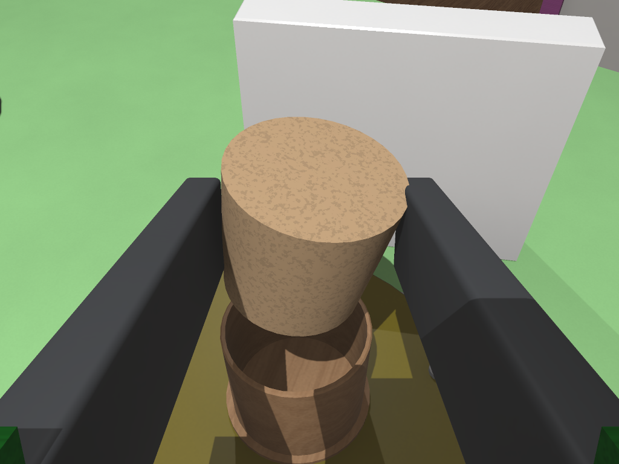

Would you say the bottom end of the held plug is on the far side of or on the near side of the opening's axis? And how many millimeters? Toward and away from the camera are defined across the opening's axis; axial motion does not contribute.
4.2 mm to the far side

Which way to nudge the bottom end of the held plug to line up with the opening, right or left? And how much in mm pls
0.4 mm right

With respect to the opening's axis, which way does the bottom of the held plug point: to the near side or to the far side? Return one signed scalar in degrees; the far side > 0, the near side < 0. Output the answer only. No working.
0

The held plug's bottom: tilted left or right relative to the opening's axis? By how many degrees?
10 deg left

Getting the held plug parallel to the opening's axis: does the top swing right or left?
left

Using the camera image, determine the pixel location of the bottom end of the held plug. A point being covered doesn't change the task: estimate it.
[293, 278]

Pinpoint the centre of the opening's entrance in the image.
[296, 326]

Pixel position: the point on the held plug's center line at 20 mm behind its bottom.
[307, 216]

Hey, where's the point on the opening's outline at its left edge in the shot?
[225, 328]

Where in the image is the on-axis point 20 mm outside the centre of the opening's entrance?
[294, 274]

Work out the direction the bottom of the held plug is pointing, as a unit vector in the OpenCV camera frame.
[-0.17, 0.69, 0.71]

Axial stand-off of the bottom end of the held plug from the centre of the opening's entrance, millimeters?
13.4 mm

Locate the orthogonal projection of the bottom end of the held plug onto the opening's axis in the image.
[295, 292]

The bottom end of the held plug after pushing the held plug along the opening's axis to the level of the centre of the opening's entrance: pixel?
[294, 312]
